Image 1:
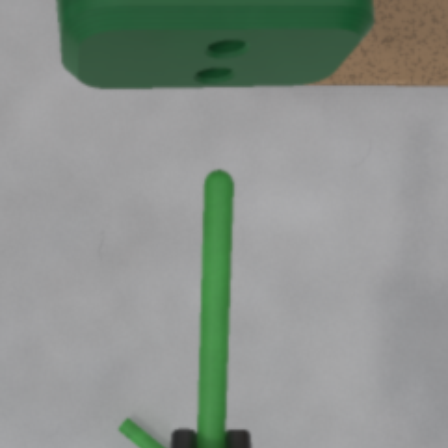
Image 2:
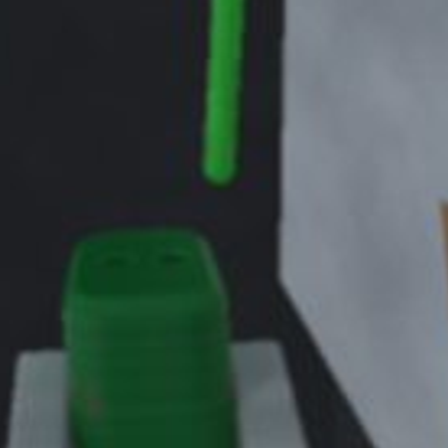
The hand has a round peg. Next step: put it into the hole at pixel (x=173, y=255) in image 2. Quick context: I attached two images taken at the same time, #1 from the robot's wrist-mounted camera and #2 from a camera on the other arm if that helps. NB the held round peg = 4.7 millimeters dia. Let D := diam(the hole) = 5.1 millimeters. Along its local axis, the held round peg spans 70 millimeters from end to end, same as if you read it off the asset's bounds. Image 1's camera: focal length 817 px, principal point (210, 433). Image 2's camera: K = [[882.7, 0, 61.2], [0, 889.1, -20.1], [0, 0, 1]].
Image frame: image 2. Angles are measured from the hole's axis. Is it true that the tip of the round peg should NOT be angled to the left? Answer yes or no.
yes

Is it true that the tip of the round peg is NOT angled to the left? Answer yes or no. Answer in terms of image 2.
no

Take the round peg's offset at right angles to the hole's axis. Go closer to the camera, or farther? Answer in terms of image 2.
Closer.

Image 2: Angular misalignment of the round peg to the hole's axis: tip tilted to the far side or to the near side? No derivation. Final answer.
Far side

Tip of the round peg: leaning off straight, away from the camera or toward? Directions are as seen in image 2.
Away
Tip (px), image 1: (219, 169)
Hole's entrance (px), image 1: (214, 75)
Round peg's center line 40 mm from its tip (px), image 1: (211, 423)
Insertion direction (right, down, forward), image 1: [-0.08, -0.99, -0.07]
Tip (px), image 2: (218, 182)
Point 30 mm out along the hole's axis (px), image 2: (159, 72)
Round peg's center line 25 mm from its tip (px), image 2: (226, 31)
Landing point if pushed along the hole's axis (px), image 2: (223, 250)
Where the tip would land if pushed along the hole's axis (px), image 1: (213, 96)

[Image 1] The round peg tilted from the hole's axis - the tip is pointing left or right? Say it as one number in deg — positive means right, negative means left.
6

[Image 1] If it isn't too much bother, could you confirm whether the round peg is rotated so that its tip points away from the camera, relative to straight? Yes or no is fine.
No
